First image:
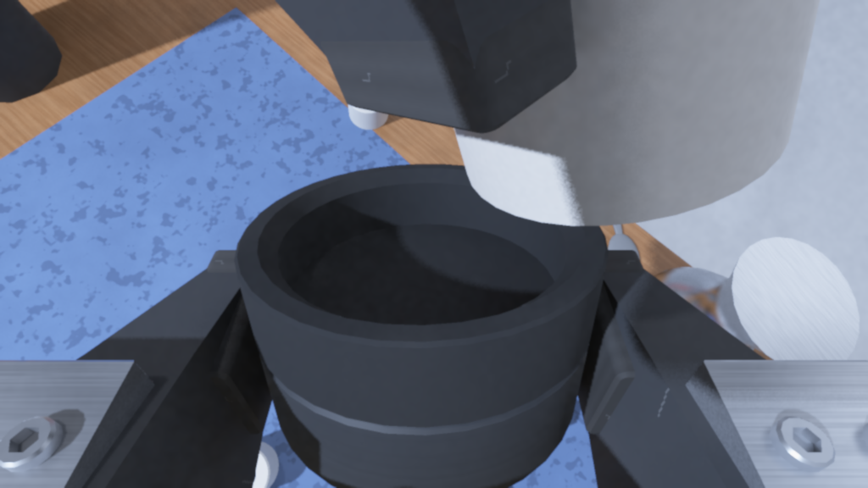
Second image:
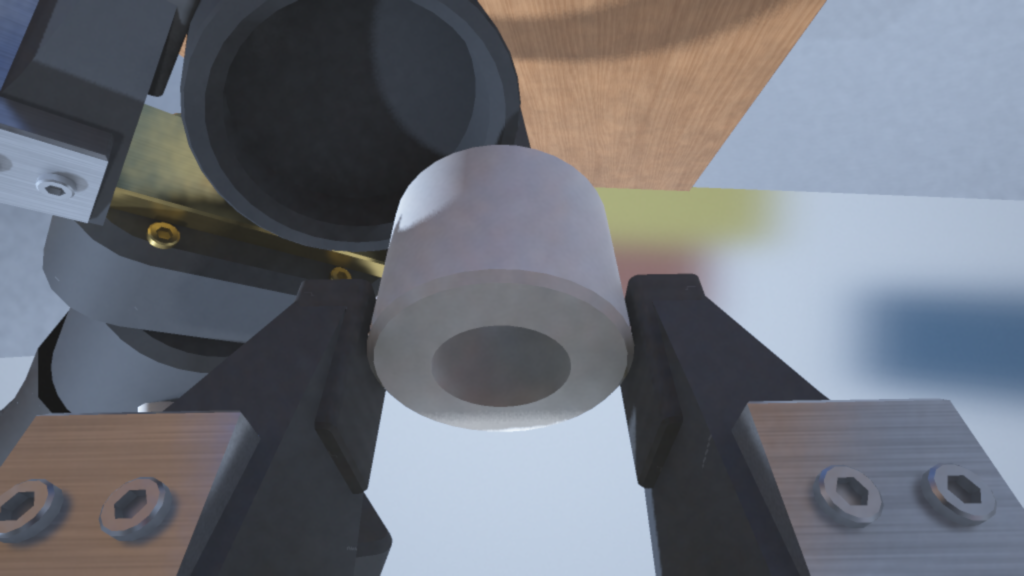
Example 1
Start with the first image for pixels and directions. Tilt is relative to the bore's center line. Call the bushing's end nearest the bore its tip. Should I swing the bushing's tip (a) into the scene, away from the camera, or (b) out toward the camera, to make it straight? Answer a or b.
b
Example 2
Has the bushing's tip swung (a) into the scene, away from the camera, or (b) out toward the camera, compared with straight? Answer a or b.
a
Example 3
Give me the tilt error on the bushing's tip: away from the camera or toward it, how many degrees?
Away from the camera, 12°
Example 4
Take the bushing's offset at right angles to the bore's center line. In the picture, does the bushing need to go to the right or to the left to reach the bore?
It needs to go to the left.
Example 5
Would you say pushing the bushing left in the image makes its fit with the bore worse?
No
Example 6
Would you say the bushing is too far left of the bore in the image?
No
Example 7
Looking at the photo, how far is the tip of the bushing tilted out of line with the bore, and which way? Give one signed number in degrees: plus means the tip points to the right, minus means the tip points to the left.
15°
